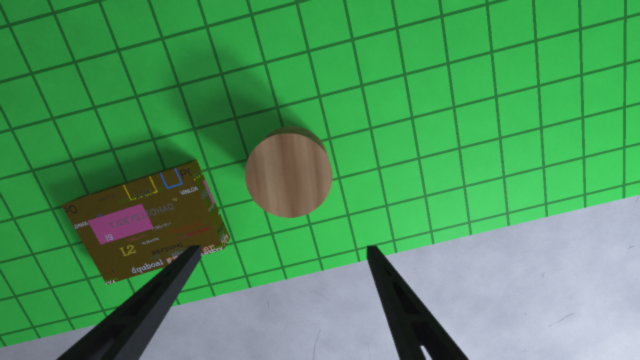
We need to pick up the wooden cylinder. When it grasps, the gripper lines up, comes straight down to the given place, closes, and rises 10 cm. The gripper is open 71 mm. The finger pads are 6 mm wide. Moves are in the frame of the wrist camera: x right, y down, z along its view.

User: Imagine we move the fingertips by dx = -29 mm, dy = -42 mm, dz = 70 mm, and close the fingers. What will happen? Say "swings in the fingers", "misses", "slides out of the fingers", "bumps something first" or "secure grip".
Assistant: bumps something first

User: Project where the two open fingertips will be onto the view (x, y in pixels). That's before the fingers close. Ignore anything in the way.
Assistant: [196, 162] and [306, 163]

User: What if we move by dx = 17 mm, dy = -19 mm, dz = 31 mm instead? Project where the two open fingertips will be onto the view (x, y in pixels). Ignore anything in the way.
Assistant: [256, 201] and [390, 202]
